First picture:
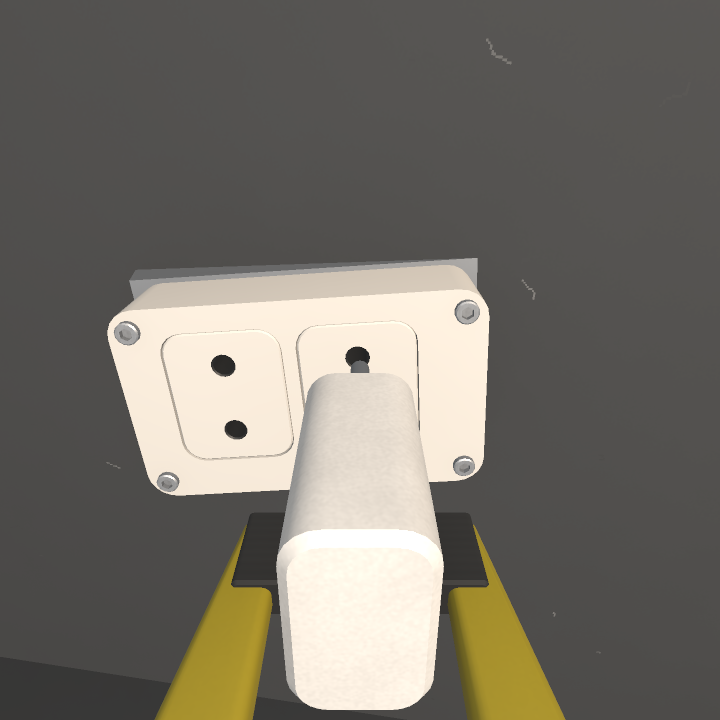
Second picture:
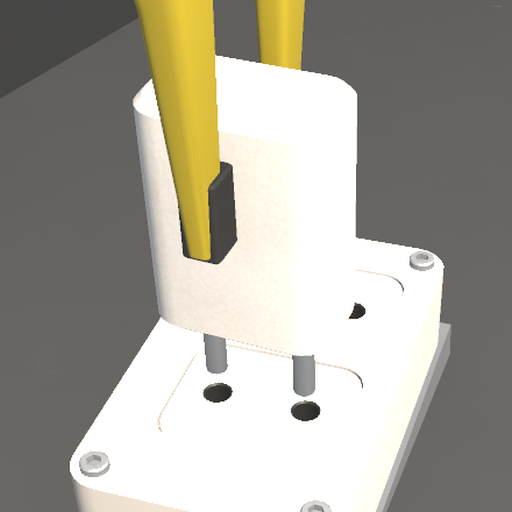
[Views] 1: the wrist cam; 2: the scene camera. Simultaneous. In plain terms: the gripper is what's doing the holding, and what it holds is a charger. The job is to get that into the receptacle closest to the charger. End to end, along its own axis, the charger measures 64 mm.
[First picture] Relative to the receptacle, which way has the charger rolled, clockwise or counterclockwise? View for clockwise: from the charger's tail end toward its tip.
Clockwise
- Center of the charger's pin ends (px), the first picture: (360, 402)
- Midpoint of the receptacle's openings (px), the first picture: (360, 391)
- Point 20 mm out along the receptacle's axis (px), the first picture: (360, 434)
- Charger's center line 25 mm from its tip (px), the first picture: (360, 463)
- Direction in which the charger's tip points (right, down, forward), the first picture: [0.00, -0.43, 0.90]
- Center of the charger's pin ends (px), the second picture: (260, 379)
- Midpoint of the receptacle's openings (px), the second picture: (261, 401)
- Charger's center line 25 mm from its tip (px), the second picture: (254, 280)
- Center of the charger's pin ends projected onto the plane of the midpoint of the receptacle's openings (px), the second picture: (261, 401)
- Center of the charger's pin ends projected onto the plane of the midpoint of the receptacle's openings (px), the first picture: (360, 391)
